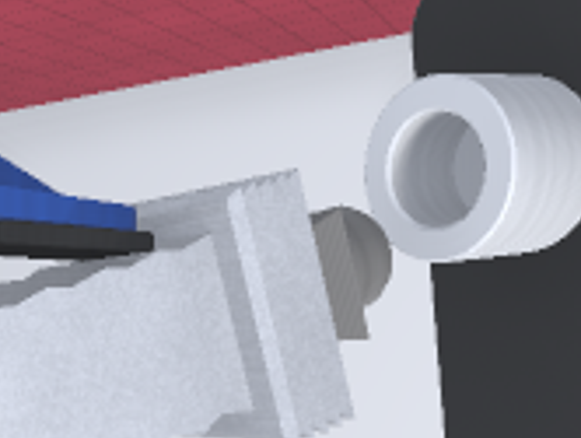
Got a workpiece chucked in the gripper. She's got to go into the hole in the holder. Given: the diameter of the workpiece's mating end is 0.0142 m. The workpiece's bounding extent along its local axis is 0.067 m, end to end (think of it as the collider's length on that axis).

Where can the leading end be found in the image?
x=357, y=253
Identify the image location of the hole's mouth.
x=433, y=170
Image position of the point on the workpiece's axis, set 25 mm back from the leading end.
x=220, y=305
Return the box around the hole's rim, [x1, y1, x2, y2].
[388, 111, 482, 227]
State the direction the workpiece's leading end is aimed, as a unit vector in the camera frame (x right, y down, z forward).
[0.81, -0.32, 0.49]
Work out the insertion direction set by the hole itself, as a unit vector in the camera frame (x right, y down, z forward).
[0.83, -0.14, 0.54]
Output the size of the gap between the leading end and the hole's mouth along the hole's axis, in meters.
0.0059 m
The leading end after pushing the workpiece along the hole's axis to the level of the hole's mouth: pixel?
x=386, y=250
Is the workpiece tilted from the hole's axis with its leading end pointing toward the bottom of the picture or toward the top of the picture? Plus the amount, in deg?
Up, 11°
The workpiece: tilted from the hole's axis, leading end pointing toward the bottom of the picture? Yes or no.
No
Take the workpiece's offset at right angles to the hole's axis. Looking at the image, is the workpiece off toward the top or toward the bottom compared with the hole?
It's off toward the bottom of the image.
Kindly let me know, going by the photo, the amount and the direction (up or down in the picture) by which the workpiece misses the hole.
Down, 10.2 mm
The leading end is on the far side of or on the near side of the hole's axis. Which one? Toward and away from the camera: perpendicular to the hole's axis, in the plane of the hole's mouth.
Far side
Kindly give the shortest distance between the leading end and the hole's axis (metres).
0.0132 m
